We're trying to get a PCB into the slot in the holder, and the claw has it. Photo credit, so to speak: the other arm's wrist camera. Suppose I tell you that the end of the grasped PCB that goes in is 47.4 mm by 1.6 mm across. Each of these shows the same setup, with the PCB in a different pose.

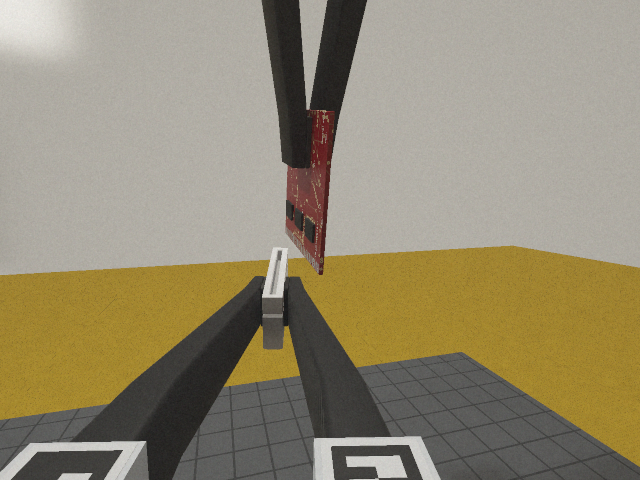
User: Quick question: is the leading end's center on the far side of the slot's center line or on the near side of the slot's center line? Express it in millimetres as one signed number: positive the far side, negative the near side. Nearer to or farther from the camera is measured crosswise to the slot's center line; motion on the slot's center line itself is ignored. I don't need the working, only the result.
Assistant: -6.4

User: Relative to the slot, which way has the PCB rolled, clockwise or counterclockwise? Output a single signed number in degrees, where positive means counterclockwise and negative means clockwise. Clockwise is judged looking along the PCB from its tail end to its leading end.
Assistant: 17

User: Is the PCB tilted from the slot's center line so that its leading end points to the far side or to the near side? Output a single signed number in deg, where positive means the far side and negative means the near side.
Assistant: 1

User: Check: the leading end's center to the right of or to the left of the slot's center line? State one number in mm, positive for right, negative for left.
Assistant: 10.6

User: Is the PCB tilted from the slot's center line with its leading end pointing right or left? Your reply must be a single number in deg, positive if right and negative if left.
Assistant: -2

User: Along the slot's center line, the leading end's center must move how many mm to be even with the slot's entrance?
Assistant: 10.8 mm

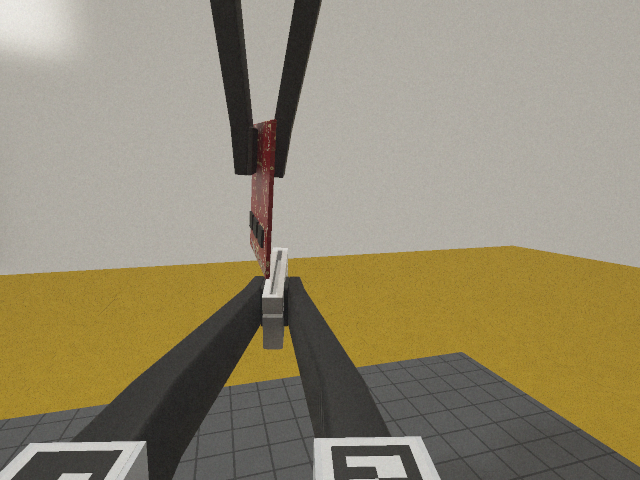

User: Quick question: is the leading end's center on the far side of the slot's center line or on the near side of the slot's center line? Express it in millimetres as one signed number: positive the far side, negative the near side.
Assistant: -2.7

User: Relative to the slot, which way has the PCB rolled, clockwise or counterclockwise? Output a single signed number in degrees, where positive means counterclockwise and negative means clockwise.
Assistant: 15

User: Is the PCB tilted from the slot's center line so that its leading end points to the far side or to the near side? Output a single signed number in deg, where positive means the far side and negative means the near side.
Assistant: -4

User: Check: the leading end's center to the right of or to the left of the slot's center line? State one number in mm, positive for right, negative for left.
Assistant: -7.9

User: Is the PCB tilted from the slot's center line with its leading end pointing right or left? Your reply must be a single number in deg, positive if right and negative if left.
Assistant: -3

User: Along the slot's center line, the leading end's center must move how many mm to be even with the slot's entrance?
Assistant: 5.9 mm

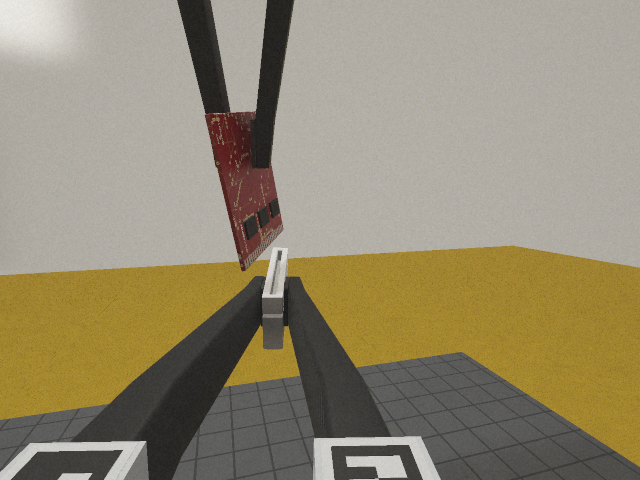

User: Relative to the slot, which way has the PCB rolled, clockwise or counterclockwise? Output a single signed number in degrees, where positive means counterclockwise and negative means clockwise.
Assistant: -15

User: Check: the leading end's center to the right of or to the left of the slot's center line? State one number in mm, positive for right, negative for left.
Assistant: -4.8

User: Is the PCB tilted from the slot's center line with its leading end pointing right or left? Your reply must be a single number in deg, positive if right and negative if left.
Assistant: 10

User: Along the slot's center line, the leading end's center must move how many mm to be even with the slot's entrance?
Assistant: 9.9 mm

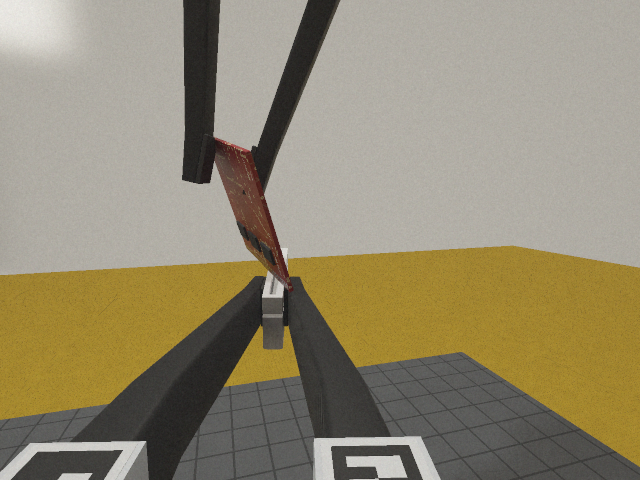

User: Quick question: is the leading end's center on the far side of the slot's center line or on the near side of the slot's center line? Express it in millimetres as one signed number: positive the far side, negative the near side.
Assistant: -1.5

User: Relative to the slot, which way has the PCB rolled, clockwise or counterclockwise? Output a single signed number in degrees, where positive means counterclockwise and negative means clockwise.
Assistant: 28

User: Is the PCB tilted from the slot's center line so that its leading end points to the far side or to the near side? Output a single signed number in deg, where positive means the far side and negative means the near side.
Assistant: 9

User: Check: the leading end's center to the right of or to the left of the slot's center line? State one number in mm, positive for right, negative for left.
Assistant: -4.1

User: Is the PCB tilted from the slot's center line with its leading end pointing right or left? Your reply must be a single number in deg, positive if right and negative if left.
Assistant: 15

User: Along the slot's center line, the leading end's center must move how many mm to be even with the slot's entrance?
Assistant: 1.4 mm

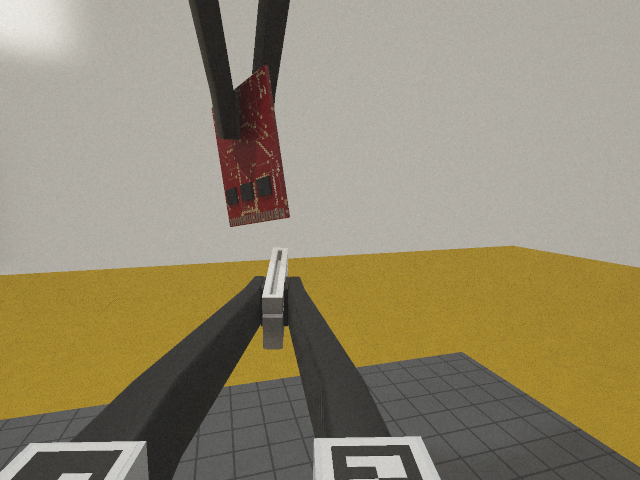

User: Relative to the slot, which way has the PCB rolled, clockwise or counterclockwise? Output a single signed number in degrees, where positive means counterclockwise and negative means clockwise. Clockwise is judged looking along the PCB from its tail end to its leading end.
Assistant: 38

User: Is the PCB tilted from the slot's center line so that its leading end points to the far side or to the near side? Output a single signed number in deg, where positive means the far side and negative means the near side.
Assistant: -17

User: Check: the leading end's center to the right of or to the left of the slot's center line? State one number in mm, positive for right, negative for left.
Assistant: -8.4

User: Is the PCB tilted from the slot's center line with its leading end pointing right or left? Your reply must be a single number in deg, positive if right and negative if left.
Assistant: 7

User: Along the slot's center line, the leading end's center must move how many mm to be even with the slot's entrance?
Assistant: 21.1 mm

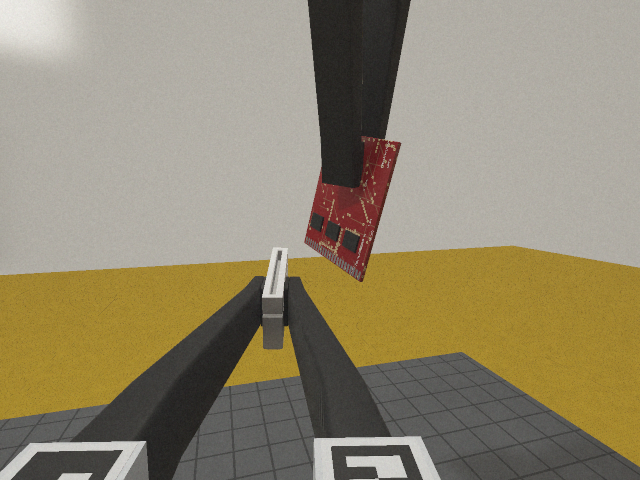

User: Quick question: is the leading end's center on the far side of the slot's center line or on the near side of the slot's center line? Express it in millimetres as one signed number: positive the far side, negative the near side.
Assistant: 4.6

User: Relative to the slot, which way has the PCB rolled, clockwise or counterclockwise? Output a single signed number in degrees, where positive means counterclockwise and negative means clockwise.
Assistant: 28

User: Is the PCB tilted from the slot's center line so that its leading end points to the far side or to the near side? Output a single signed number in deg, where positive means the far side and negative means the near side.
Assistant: -4

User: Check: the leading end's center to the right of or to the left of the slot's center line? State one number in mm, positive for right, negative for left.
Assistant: 23.8

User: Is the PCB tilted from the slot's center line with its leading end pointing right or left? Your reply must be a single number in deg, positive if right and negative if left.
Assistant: -11

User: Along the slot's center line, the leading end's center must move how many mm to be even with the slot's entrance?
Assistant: 2.5 mm

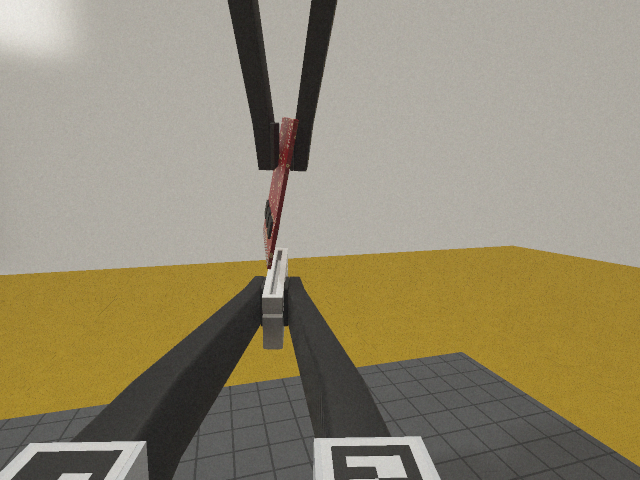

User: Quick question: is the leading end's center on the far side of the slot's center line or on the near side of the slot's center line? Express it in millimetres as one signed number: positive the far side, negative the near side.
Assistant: 4.4

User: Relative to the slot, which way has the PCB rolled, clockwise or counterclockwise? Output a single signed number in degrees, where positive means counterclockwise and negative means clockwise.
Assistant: 8

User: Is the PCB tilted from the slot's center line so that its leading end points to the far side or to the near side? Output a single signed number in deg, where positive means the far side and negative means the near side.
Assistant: 0

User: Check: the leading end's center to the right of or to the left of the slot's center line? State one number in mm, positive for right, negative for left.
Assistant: -4.6

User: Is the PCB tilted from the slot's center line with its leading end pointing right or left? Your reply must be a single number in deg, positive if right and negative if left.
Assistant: -10

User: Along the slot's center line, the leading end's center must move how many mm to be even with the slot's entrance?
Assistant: 8.5 mm

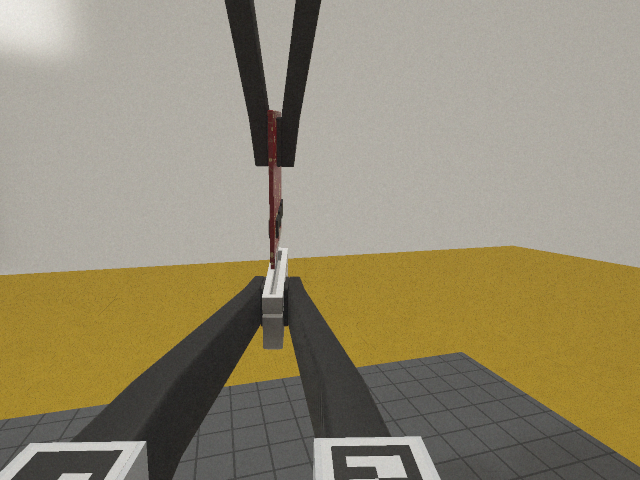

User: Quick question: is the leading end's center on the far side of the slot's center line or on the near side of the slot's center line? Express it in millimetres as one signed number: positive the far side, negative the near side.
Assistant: 0.0

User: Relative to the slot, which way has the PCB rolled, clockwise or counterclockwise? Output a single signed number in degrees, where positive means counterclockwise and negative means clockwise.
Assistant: 0

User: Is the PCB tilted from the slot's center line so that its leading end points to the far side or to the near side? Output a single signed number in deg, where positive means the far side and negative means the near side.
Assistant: 0

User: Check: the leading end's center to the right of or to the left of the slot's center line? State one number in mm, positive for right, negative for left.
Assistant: 0.0

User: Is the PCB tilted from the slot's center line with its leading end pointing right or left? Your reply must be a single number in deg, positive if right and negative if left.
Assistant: 0

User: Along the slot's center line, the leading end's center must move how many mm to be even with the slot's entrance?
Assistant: 10.0 mm
